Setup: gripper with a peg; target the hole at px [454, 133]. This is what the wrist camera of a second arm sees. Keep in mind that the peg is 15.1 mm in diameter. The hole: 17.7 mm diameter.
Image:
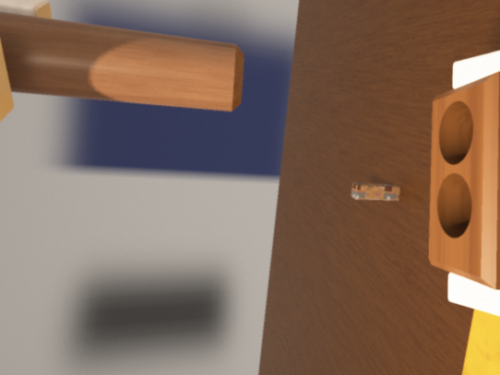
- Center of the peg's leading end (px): x=242, y=79
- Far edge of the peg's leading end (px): x=241, y=80
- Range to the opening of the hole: 11.7 cm
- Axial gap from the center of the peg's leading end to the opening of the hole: 57.2 mm
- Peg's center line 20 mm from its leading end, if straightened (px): x=145, y=68
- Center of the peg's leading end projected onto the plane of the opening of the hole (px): x=459, y=103
